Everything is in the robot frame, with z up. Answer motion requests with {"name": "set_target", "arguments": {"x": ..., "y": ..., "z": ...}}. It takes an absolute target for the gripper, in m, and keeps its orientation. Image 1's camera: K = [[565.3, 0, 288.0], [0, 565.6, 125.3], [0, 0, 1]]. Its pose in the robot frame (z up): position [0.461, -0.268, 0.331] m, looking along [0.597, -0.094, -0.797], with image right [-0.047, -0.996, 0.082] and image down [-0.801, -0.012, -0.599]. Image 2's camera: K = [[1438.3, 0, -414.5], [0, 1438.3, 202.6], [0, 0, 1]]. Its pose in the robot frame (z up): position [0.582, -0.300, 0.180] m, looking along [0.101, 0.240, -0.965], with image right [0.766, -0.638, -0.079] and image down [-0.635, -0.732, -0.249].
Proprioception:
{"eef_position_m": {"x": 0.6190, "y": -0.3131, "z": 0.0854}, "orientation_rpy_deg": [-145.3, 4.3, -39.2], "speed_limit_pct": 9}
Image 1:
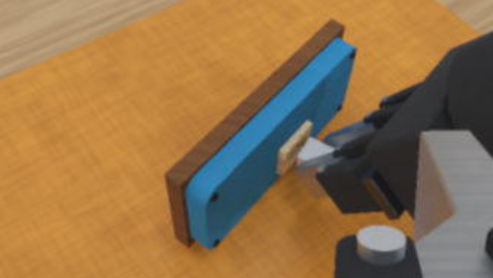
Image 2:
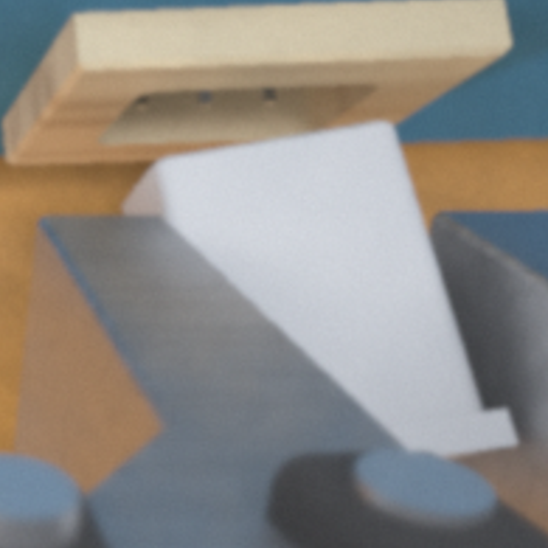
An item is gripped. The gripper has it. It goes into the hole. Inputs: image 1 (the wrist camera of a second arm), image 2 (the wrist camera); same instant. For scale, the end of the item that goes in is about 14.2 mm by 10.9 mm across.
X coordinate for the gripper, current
0.6190 m
